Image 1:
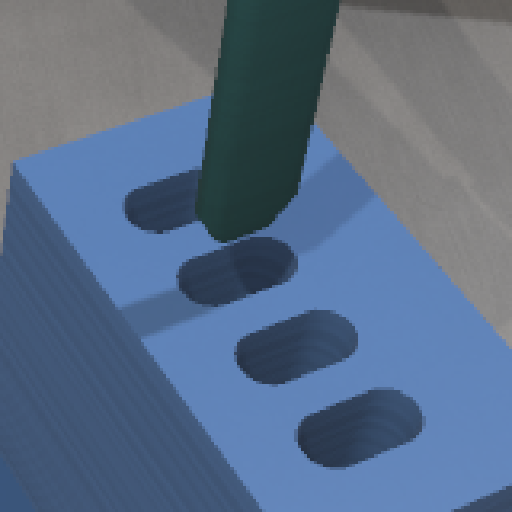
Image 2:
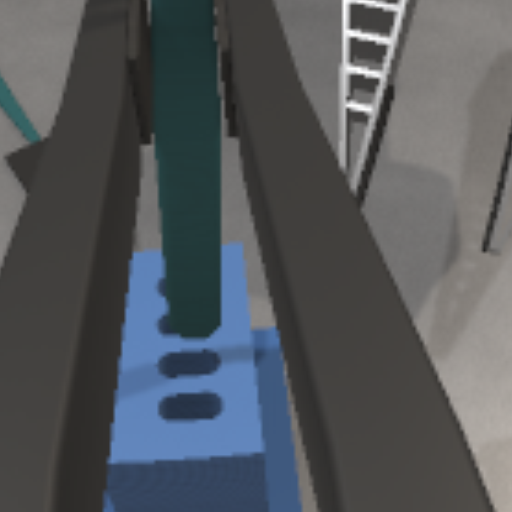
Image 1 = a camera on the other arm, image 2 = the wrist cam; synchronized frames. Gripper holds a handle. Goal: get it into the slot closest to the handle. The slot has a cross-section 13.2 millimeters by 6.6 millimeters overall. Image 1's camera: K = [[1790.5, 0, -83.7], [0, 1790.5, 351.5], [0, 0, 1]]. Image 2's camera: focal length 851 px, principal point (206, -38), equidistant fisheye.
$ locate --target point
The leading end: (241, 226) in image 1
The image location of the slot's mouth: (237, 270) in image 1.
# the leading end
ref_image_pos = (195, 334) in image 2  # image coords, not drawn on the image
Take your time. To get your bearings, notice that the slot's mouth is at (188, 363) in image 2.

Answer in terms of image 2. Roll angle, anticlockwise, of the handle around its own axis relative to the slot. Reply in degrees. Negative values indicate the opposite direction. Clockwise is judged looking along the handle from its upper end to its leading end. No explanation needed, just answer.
-2
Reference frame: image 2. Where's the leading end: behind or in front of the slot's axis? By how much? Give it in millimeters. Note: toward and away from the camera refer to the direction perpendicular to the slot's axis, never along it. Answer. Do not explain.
behind, 1.0 mm
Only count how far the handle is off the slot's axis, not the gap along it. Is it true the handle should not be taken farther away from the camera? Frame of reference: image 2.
Yes
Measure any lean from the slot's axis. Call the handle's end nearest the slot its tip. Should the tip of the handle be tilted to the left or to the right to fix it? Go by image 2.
The tip should be tilted to the right.
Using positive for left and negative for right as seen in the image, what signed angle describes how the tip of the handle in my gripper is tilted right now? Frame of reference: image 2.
4°
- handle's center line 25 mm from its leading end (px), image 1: (278, 35)
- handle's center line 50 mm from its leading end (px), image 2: (187, 154)
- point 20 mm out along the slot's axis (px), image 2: (177, 307)
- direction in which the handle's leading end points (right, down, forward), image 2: [0.02, 0.87, 0.50]
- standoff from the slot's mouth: 8.9 mm
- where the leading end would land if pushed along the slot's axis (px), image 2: (199, 357)
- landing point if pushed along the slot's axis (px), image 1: (224, 286)
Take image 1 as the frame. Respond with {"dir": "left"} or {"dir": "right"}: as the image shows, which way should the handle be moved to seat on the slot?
{"dir": "right"}
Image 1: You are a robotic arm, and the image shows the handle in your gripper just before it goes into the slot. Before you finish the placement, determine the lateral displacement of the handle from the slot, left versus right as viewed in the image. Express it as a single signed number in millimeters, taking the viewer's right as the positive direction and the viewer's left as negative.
-0.8 mm
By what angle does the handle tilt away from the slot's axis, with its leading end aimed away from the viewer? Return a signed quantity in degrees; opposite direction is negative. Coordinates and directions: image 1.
+3
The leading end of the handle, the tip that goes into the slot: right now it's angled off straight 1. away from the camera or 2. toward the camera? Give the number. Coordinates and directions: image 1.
1
